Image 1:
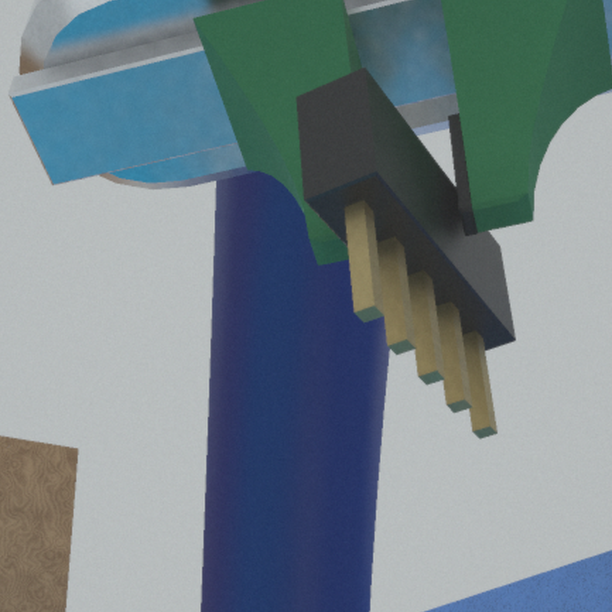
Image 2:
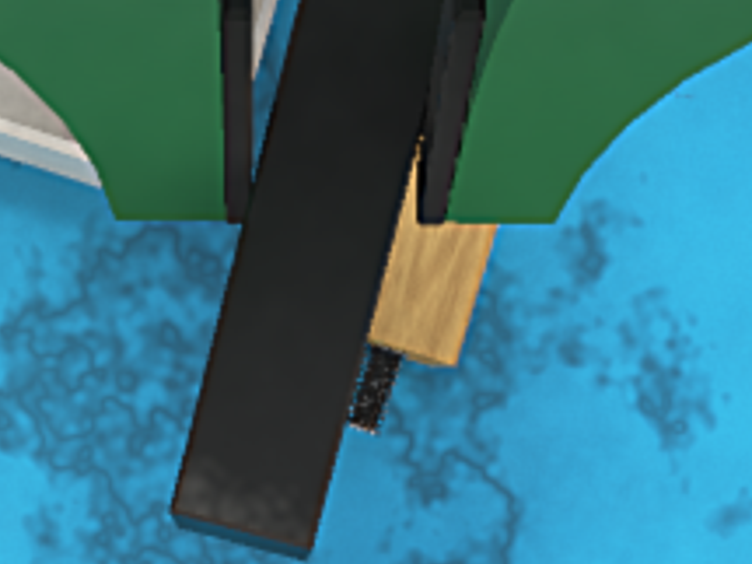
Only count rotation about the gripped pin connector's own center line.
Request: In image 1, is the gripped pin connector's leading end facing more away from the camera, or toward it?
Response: Toward
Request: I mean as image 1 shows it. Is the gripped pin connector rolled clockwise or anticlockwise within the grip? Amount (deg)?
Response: Anticlockwise, 14°
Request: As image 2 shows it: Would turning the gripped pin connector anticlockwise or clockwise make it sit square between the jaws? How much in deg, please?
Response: Anticlockwise, 14°
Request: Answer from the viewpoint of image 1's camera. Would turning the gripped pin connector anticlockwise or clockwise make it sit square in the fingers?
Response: Clockwise
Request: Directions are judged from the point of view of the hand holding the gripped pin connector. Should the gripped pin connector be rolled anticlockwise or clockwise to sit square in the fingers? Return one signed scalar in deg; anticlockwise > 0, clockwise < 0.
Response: 14
